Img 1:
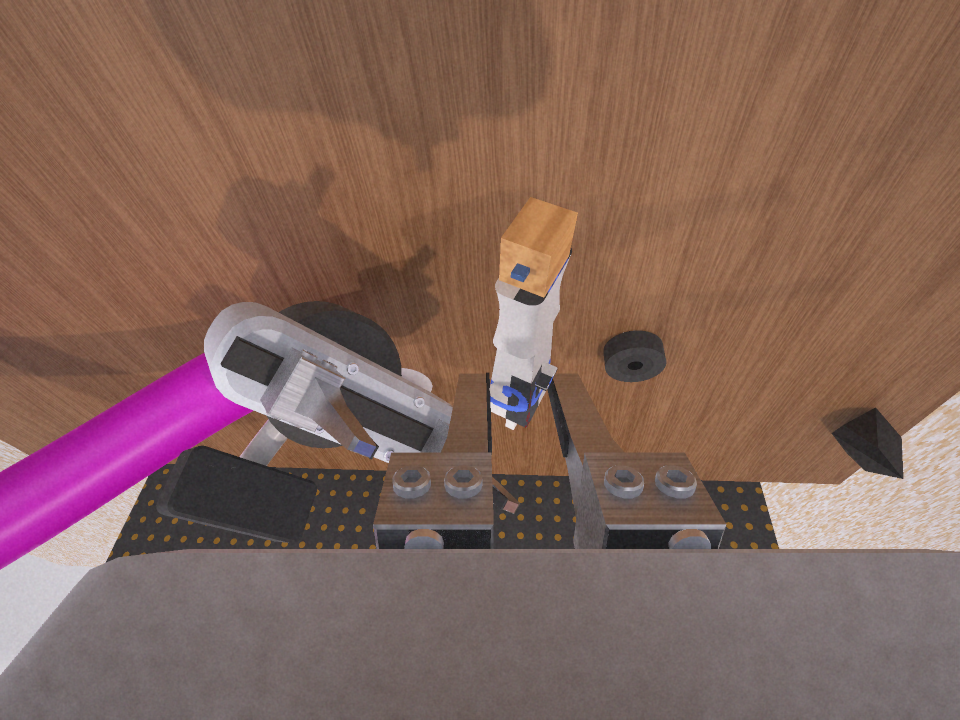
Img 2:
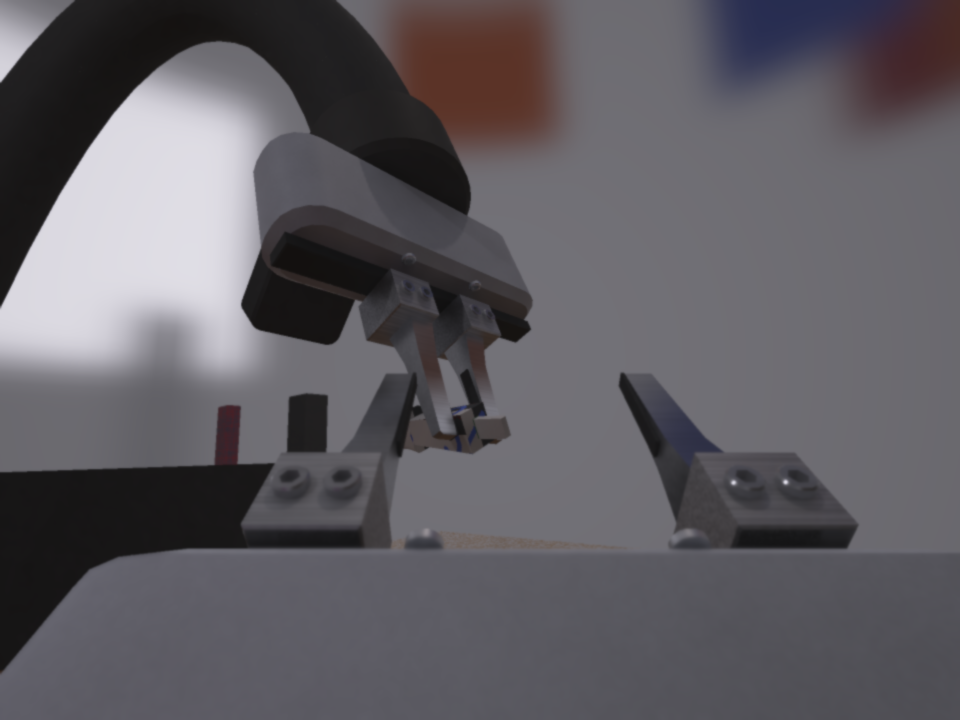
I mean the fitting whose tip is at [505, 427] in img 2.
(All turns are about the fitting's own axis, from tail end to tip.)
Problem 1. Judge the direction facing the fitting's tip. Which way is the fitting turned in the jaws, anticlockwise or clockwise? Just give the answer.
Anticlockwise
